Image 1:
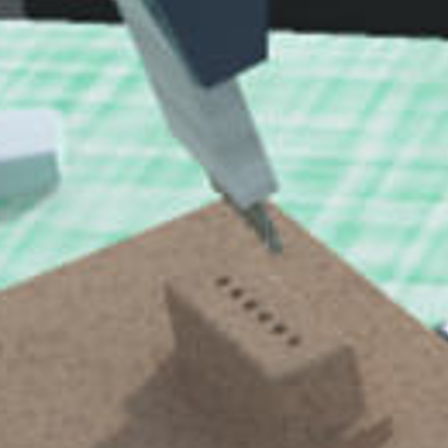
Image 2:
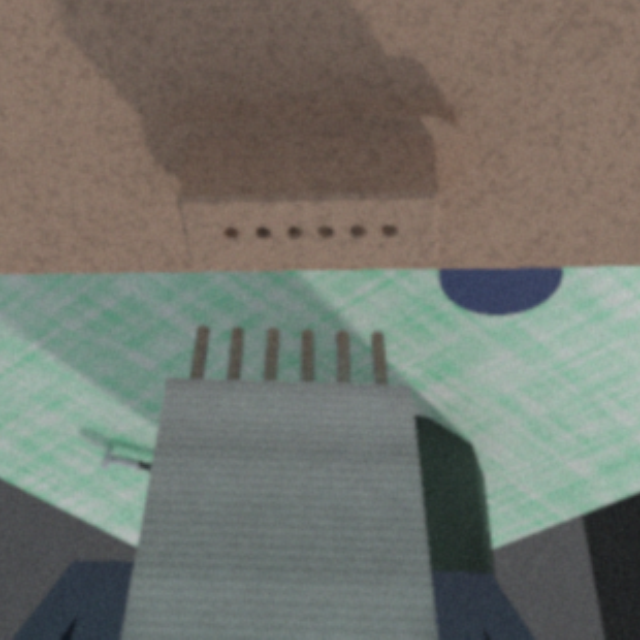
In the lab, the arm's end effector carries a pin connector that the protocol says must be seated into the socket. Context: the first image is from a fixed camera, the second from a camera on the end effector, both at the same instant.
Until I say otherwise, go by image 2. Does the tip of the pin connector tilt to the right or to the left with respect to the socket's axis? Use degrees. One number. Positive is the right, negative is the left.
-1.3

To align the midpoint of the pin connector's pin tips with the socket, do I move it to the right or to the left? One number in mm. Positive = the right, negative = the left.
1.0

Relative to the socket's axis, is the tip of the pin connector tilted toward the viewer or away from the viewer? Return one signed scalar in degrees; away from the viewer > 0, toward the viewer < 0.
9.1

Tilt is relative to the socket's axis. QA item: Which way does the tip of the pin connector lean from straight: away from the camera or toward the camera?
The tip leans 9.1° away from the camera.

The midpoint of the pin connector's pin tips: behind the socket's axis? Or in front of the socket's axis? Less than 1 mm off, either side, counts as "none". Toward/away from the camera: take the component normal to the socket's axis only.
none

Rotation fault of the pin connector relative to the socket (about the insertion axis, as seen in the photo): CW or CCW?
CW
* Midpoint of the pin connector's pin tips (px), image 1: (248, 220)
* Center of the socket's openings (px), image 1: (257, 310)
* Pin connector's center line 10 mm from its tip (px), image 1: (209, 123)
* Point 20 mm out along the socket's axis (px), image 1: (217, 107)
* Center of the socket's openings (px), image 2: (309, 232)
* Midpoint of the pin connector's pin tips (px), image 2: (290, 333)
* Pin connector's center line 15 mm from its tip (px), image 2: (284, 516)
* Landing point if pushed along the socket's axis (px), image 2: (296, 235)
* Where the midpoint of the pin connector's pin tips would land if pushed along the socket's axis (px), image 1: (266, 314)
